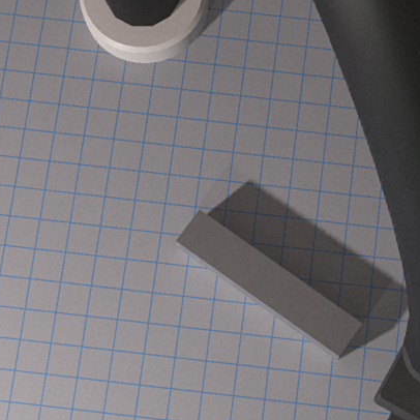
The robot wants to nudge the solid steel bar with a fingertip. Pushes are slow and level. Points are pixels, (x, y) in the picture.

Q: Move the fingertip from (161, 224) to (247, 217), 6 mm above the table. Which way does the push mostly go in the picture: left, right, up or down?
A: right

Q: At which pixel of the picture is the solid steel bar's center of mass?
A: (268, 285)

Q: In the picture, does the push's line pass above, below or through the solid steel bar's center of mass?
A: Above it

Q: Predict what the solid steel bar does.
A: It slides, and turns clockwise by about 20° (seen from above).
